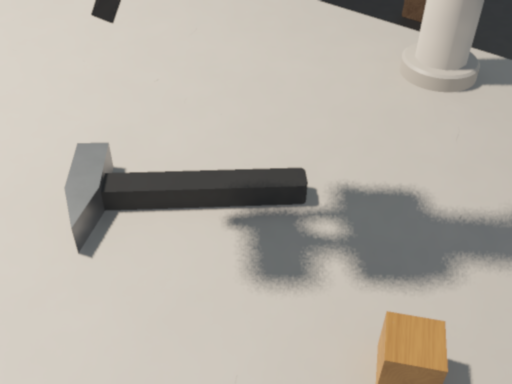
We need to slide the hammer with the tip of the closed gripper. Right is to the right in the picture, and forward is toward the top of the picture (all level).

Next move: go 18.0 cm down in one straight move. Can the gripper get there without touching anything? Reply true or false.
false
